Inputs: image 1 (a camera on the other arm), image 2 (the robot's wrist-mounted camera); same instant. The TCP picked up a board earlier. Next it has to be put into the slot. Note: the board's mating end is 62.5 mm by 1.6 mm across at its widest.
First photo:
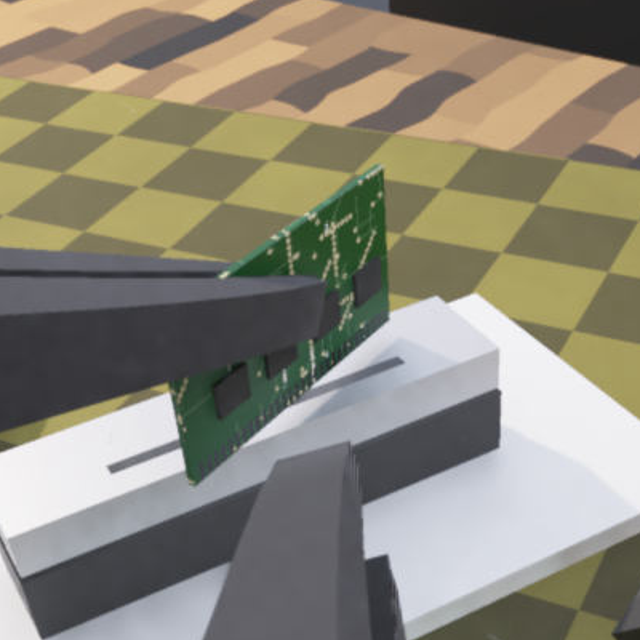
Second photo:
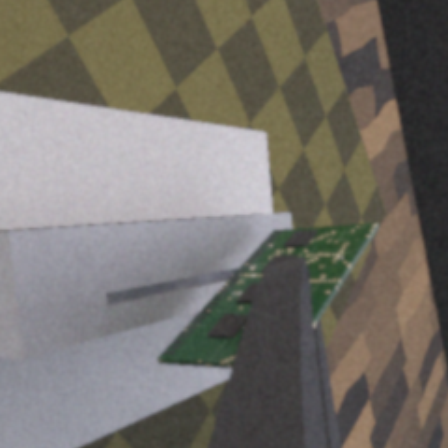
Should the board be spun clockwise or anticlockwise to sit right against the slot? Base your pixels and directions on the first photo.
clockwise

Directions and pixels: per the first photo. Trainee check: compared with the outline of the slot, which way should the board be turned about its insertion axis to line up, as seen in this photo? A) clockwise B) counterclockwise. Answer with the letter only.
A

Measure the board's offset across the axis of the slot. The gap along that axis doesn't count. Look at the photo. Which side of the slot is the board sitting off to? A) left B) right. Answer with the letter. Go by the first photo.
B

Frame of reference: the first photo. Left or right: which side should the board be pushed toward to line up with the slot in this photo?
left

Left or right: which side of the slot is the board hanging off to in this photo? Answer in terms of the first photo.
right
